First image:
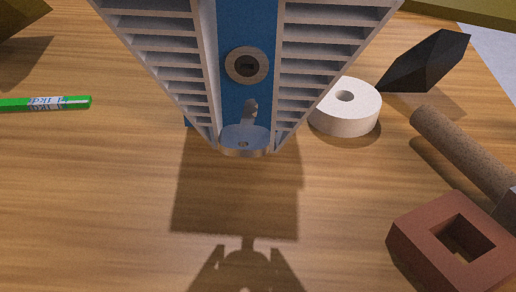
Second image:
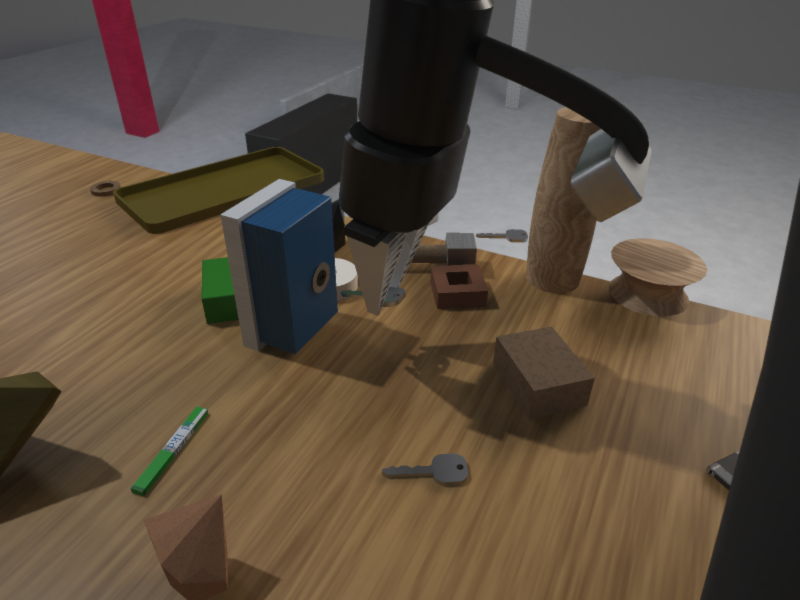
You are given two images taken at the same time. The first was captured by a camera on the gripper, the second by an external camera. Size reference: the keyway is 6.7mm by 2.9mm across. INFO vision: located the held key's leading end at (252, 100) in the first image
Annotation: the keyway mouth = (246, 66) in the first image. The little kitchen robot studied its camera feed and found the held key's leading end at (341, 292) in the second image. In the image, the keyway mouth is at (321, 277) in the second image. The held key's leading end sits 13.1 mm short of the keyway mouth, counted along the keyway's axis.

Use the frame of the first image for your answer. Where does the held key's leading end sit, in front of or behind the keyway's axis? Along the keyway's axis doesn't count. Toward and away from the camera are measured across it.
behind

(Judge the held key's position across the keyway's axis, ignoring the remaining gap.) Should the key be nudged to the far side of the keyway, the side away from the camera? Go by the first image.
No

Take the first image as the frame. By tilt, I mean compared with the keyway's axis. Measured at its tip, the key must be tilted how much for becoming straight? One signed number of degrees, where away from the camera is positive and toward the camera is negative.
-13°

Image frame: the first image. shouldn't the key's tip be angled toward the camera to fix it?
yes

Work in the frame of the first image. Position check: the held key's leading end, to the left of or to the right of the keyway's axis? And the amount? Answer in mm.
right, 5.0 mm
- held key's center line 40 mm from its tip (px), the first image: (244, 142)
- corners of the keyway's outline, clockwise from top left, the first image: (239, 63), (253, 64), (253, 69), (239, 68)
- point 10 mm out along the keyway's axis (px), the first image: (244, 77)
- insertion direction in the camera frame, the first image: [0.07, -0.68, 0.73]
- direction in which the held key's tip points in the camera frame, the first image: [0.07, -0.50, 0.86]
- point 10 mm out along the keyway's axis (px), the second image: (334, 281)
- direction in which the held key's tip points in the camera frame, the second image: [-0.87, -0.08, 0.48]
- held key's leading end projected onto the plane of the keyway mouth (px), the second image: (325, 287)
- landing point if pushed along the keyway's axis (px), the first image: (254, 84)

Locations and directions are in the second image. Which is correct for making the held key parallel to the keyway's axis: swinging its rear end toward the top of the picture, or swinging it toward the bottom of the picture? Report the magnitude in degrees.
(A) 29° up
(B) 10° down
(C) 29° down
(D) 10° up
B

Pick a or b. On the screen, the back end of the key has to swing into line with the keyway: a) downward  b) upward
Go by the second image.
a

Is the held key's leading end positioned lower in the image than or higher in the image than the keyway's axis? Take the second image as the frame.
lower

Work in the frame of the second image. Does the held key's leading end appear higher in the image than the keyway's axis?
no
